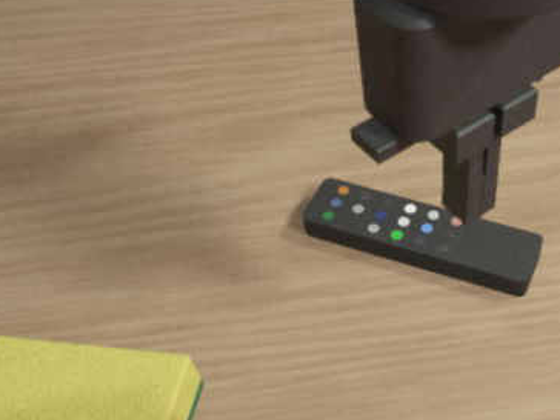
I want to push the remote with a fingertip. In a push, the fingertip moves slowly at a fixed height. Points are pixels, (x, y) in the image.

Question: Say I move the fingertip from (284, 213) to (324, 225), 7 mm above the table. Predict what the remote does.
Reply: It slides along with almost no turn.
